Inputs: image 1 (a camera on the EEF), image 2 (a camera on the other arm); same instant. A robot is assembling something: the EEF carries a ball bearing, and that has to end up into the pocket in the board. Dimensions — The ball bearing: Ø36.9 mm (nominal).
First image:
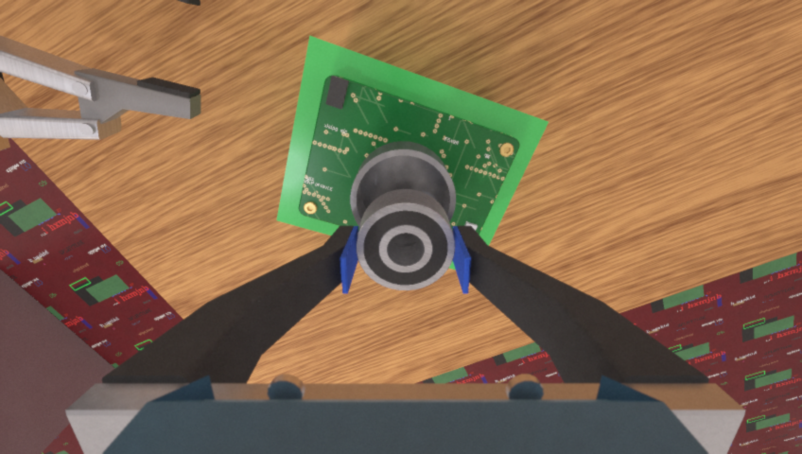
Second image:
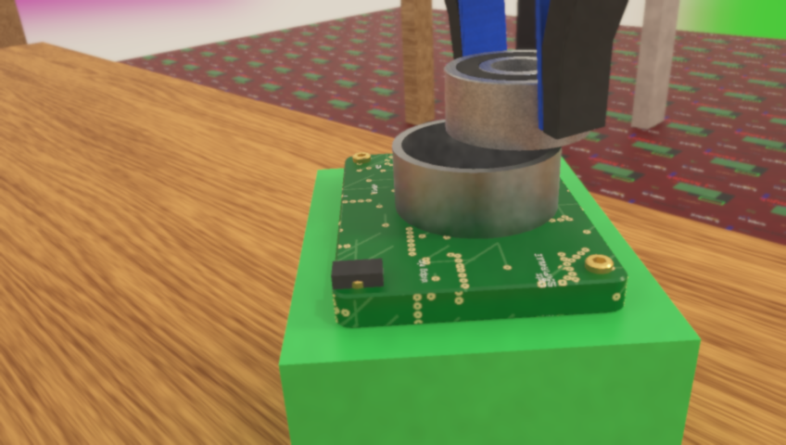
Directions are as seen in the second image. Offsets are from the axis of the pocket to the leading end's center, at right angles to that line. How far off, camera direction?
6.3 mm too far from the camera.
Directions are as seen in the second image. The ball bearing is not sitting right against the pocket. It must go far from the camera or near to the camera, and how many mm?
Near to the camera, by 6.3 mm.
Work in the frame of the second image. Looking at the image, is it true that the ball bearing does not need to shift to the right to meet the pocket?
Yes
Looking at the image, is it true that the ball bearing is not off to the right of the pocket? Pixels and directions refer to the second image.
No
